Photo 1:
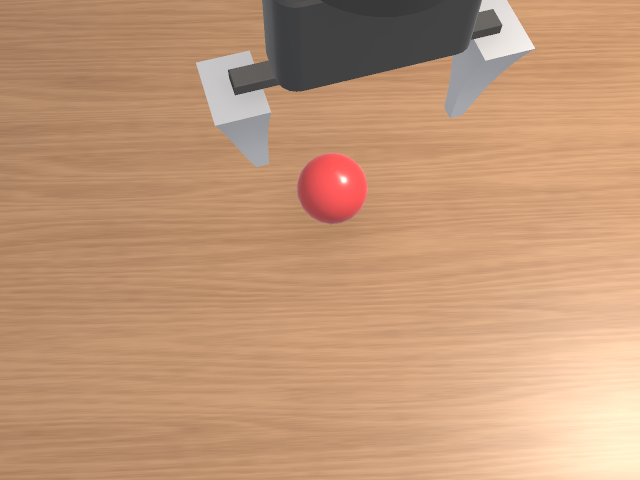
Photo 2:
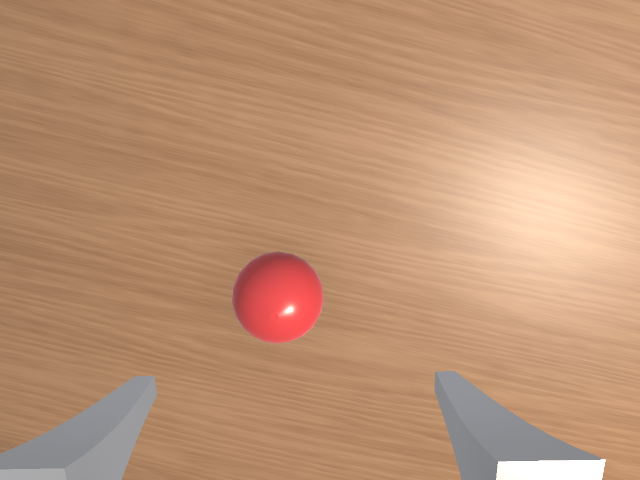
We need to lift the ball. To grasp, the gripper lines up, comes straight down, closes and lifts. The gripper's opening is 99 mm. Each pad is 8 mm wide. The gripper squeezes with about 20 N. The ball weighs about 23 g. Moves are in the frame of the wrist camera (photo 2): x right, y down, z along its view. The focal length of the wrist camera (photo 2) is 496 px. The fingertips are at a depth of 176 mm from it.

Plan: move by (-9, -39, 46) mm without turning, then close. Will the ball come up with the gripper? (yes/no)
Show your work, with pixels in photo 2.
Open fingertips: (169, 266) and (390, 262)
Their height above the table: 24 mm
Way in: clear.
The fingers overlap it by 14 mm from their tips.
They only catch its edge, so the first finger pushes it aside.
Answer: no
